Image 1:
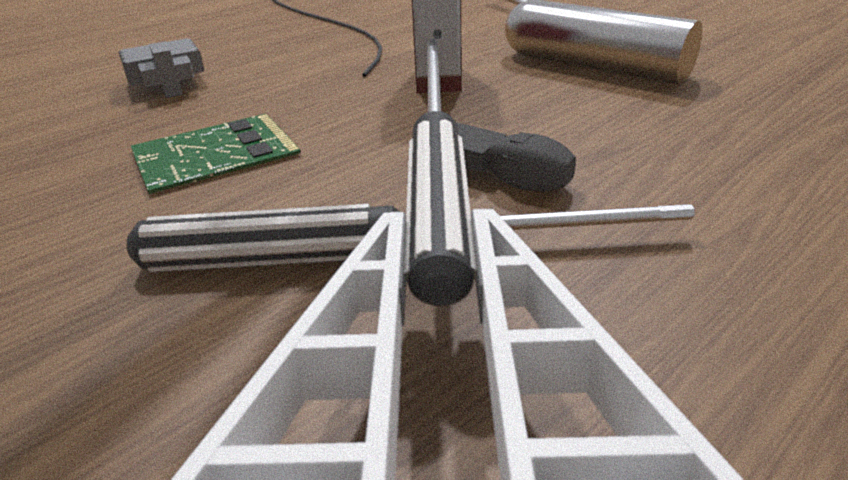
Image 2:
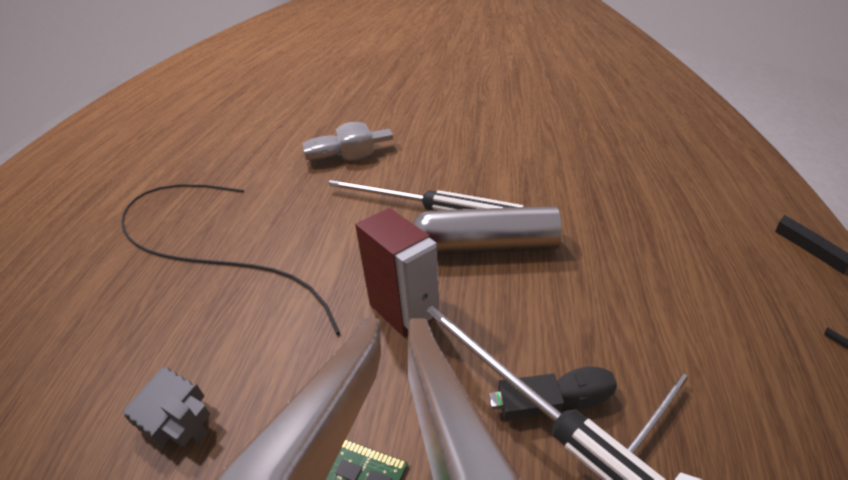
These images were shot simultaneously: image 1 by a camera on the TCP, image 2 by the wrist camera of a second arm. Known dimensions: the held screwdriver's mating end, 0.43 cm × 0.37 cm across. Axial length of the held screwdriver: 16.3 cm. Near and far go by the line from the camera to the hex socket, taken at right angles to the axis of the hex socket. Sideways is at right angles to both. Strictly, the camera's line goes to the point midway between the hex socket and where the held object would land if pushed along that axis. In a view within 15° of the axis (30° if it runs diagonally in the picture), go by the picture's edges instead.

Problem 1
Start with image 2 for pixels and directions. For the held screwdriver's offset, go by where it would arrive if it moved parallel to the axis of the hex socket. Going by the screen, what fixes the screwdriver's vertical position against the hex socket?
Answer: Bring it higher
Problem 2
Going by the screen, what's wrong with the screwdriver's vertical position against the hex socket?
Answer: It's low
